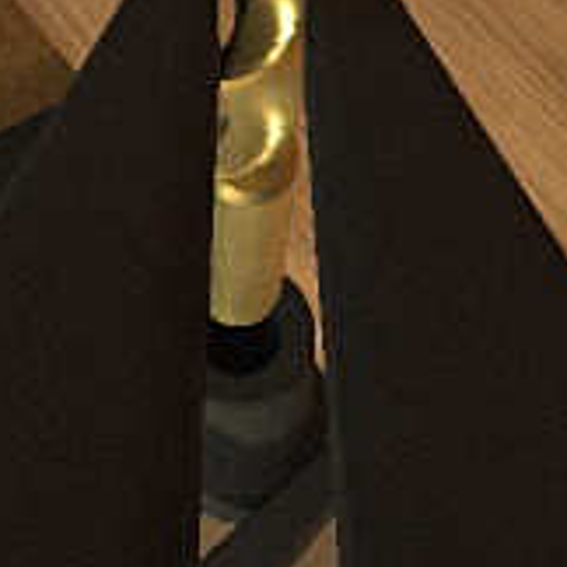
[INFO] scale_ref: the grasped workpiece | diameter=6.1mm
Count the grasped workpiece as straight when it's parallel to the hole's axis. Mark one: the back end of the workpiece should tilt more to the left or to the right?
left
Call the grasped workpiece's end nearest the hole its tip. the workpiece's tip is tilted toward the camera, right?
no
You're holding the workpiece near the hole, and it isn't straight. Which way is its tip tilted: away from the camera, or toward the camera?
away
